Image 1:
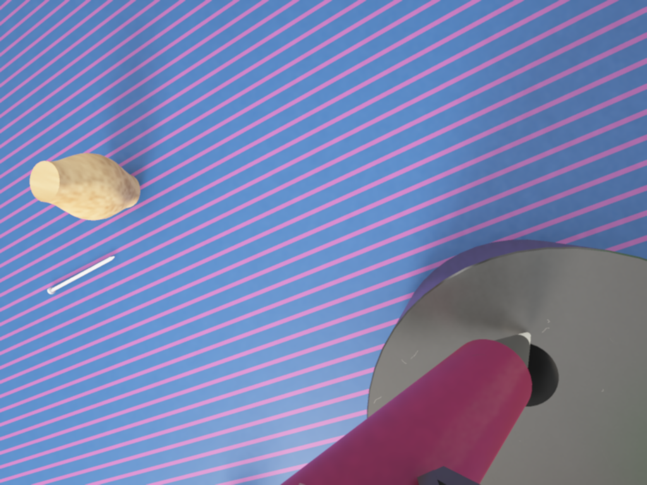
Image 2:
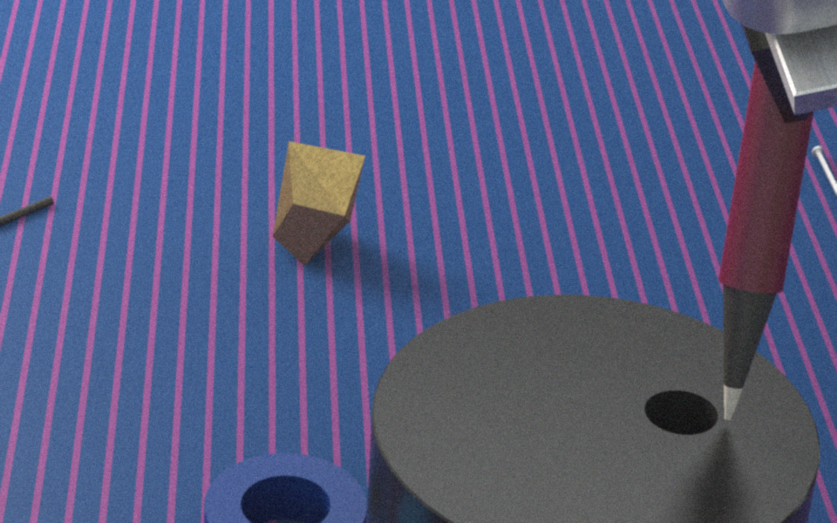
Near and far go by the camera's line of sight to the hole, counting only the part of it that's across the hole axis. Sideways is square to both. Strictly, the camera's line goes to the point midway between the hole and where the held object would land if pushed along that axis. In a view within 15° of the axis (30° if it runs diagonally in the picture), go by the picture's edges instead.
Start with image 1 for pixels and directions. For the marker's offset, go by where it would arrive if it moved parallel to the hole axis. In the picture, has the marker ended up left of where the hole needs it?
No

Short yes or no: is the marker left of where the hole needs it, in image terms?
No

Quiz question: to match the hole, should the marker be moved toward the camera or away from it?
Away from it

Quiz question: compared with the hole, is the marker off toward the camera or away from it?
Toward it

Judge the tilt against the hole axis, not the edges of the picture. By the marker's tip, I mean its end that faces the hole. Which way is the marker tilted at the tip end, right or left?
Right

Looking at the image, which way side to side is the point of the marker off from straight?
Right

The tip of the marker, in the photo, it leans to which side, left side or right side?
right
